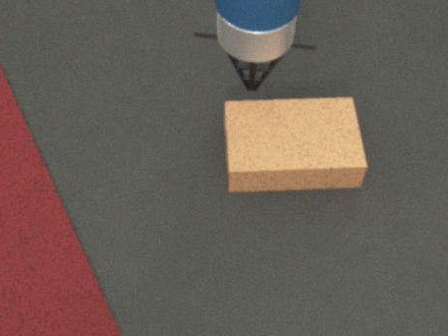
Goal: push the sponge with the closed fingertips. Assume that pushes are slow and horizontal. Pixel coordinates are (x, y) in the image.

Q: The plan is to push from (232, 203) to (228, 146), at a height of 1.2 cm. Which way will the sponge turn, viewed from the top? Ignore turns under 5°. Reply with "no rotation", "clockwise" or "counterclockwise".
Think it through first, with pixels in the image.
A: In the image, it goes mostly up.
The center of mass is at (291, 143).
The push's line passes left of the center of mass.
Pushing up, left of the center of mass, turns it clockwise.
Answer: clockwise
